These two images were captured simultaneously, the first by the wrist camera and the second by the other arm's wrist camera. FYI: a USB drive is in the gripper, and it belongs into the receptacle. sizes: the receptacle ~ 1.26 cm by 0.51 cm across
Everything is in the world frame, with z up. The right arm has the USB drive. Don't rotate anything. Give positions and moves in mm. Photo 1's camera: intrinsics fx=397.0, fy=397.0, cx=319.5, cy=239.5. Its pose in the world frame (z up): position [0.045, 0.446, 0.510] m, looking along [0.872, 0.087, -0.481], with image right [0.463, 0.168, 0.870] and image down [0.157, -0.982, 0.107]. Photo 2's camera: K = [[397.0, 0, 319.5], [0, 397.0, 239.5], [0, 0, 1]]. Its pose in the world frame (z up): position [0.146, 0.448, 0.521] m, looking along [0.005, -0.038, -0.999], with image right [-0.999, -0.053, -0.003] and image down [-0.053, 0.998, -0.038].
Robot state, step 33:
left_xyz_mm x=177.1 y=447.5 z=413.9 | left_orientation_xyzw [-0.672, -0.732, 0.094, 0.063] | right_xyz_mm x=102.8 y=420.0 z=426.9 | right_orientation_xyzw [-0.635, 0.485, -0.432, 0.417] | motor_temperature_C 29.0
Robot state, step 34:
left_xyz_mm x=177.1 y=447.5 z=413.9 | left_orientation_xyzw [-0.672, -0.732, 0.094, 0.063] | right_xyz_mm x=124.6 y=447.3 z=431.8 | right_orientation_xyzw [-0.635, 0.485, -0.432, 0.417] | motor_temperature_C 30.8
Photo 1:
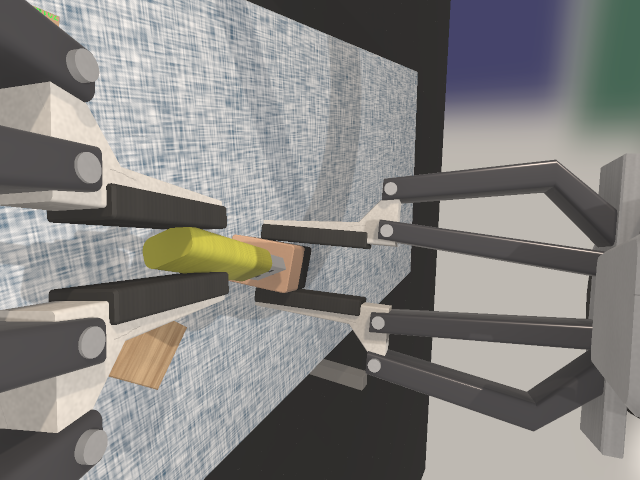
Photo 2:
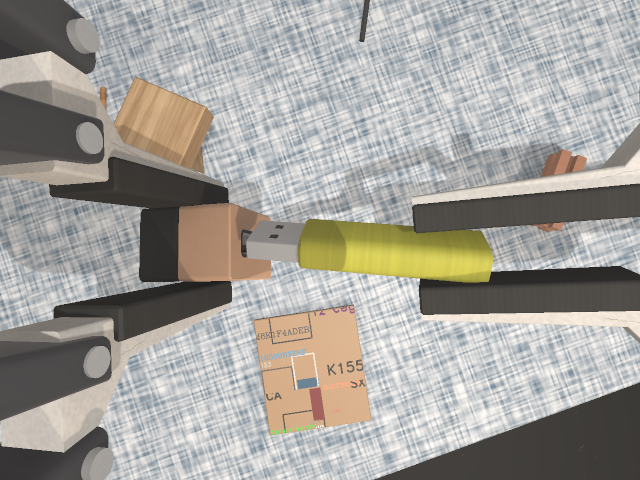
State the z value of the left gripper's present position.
413.9

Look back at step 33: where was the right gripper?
x=102.8 y=420.0 z=426.9

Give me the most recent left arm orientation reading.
[-0.672, -0.732, 0.094, 0.063]
